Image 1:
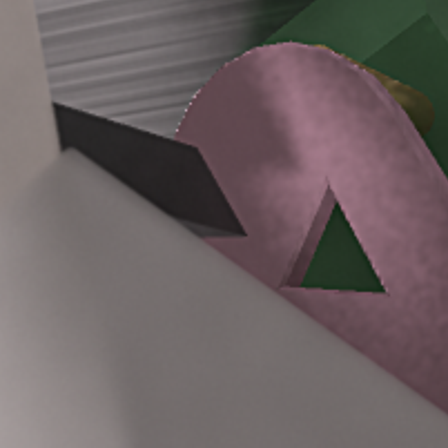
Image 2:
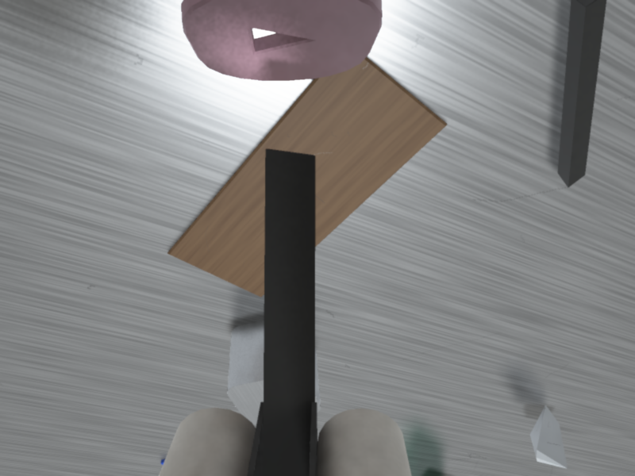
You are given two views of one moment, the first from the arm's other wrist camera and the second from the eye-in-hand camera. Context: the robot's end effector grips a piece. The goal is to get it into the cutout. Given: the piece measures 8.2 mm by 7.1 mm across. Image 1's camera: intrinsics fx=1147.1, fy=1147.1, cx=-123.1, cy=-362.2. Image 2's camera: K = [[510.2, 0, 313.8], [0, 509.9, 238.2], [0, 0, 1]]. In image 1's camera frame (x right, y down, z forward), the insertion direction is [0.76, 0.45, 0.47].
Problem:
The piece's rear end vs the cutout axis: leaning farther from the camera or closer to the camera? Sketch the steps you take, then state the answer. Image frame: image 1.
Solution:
Tip at [202, 207]
10 mm back along its center line: [134, 189]
If it were straight, that would be at [125, 180]
The difference has a component of 10.2 px closer to the camera
At about 9.8 px/mm, that's 10.2 / 9.8 = 1.0 mm
Its rear end leans asin(1.0 / 10) = 6° that way, so its tip points farther from the camera
=> closer

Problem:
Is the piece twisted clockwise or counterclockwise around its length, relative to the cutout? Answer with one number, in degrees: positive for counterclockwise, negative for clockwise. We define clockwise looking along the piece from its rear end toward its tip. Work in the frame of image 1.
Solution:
+4

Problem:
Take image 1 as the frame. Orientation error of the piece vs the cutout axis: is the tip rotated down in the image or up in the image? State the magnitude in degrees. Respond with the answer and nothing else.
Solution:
up, 2 degrees

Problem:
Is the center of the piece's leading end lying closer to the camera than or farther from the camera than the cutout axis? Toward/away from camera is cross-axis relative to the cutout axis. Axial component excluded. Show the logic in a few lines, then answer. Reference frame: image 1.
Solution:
Image 1: tip at [202, 207], cutout at [330, 253]
Image 2: tip at [284, 154], cutout at [272, 41]
Let g be the gap along the axis, d the offset away from image 1's camera, and s the offset downward in image 1
s ≈ -0.2 mm
In image 1 it looks 10.3 mm out along the axis: 0.54 g + 0.84 d = 10.3
In image 2 it looks 16.0 mm out along the axis: 0.94 g + 0.23 d - 0.25 s = 16.0
Solving: g = 16.6 mm, d = 1.6 mm
=> farther
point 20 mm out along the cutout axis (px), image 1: [191, 206]
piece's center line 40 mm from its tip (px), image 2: [282, 425]
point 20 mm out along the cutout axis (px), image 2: [278, 176]
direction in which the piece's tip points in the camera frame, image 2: [0.00, -1.00, 0.08]
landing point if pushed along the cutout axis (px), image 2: [279, 44]
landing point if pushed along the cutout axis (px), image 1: [316, 245]
